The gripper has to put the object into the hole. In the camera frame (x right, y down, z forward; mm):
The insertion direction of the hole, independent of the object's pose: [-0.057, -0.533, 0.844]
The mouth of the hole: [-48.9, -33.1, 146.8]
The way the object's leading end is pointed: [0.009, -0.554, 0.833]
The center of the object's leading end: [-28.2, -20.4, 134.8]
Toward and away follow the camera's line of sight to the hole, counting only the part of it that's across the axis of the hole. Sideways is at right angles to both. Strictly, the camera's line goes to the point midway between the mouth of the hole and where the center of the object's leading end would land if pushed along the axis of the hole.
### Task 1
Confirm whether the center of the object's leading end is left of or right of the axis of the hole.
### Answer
right

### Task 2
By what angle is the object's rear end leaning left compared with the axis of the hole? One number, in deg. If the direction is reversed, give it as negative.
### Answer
3

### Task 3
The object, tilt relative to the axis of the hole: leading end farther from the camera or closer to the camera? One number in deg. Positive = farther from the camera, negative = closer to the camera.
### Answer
-3
